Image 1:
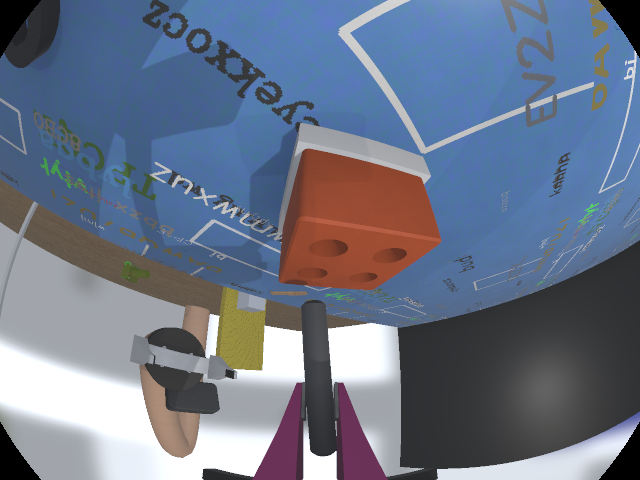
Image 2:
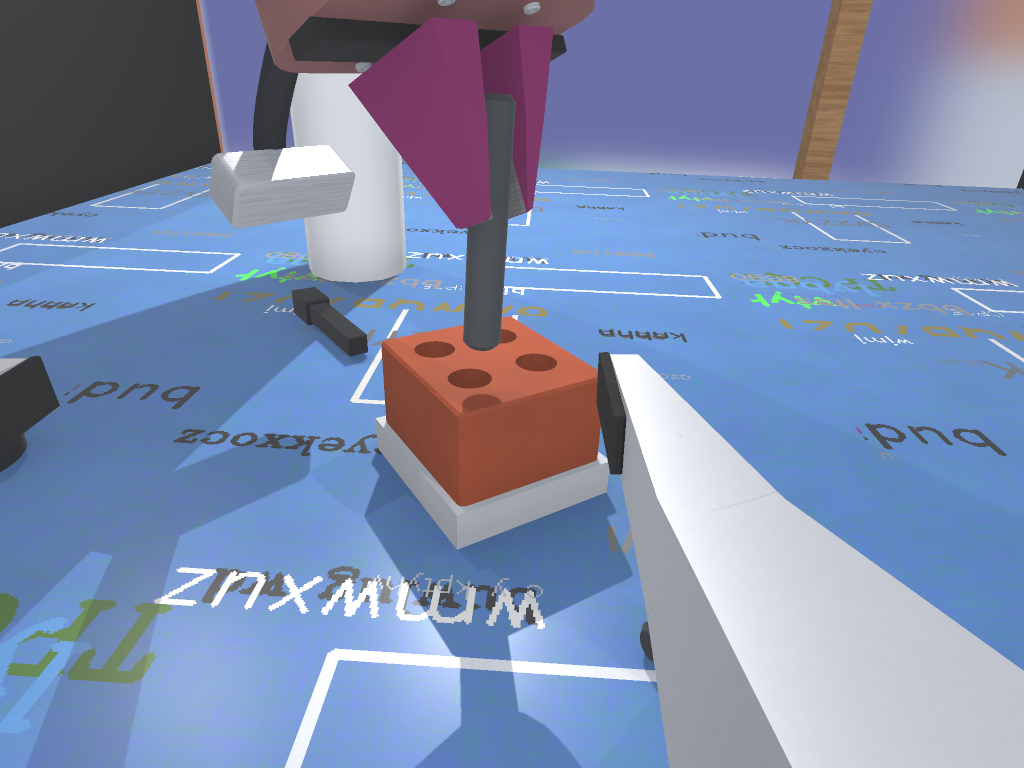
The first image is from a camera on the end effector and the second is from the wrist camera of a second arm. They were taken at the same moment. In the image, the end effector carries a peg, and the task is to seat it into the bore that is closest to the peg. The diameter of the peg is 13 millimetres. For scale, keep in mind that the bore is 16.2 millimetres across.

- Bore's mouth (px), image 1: (312, 273)
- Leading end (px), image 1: (313, 302)
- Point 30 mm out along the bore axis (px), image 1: (311, 330)
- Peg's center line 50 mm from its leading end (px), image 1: (319, 397)
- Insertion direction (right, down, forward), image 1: [0.00, -0.87, 0.49]
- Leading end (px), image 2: (481, 346)
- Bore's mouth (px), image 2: (469, 378)
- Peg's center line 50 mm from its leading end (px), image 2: (489, 199)
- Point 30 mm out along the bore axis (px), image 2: (470, 300)
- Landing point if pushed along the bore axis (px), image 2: (480, 382)
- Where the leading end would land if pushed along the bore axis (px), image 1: (313, 276)
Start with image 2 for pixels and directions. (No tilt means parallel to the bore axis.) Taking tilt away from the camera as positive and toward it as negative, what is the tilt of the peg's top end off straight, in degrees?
+3.3°
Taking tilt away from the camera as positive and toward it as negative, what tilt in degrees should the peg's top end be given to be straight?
-3.3°
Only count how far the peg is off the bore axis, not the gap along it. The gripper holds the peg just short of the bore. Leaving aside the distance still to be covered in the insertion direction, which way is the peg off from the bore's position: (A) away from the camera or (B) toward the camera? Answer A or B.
B
